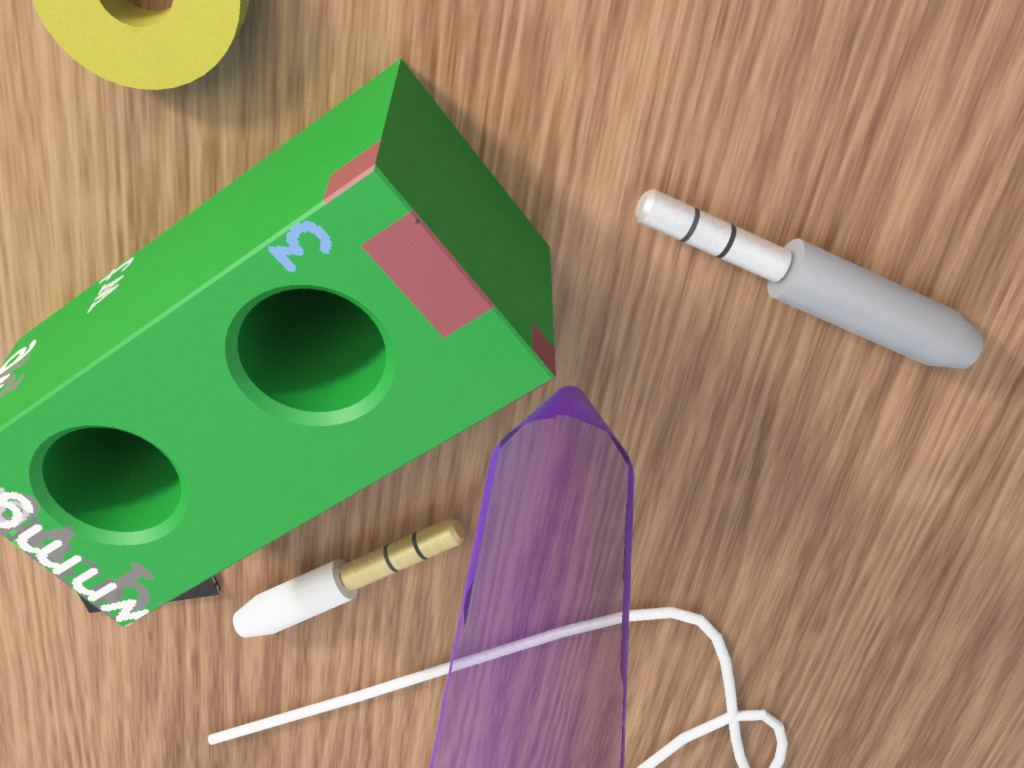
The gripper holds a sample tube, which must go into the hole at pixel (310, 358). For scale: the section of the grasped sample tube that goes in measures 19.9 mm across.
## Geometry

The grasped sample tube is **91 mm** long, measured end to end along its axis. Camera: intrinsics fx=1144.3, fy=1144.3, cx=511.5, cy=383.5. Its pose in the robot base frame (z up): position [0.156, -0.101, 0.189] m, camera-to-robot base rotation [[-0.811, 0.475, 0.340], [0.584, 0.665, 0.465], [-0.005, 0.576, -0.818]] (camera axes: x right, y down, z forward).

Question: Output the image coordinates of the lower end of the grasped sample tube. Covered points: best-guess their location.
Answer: [570, 399]
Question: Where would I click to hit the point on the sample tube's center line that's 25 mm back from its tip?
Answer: [557, 511]
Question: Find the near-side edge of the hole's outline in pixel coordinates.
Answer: [311, 294]
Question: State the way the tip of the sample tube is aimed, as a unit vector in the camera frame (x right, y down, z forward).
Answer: [0.11, -0.58, 0.81]
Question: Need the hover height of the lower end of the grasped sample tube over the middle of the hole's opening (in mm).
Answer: 7.8
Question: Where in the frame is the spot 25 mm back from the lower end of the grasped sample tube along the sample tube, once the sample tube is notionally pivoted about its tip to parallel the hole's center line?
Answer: [577, 511]
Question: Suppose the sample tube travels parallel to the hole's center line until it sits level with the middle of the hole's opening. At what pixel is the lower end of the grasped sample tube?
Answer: [568, 369]
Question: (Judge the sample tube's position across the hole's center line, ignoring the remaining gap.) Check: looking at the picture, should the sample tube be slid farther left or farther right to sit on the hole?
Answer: Farther left
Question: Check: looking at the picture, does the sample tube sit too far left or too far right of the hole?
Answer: Too far right
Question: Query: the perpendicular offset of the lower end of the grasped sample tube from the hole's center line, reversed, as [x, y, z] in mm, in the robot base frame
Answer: [31.0, -24.7, 0.0]
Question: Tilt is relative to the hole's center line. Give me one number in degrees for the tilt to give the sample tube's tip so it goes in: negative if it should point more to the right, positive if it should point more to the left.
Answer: +5.9°
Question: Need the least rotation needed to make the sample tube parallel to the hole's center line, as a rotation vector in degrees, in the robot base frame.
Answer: [-3, -5, 0]
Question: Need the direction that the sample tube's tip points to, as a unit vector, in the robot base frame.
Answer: [-0.09, 0.06, -0.99]
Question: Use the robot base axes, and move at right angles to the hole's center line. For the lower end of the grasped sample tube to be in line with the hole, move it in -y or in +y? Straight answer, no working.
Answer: -y
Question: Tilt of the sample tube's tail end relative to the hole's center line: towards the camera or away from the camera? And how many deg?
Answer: 1.1° away
